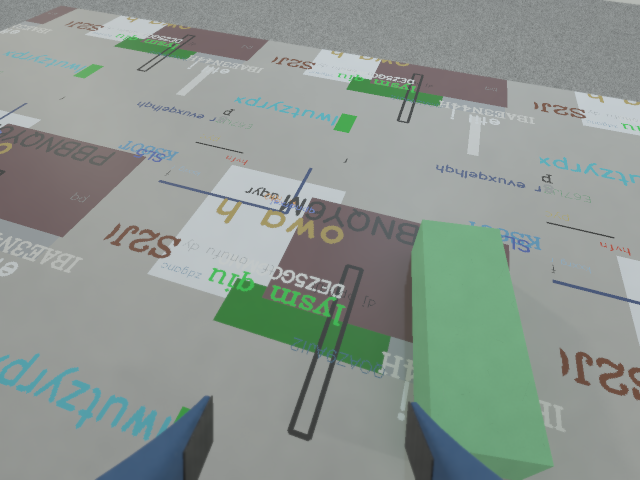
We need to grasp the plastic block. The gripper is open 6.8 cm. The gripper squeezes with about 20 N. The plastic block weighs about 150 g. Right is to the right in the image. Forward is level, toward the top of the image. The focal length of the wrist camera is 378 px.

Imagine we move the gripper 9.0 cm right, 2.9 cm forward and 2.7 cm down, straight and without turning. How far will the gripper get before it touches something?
About 3.3 cm
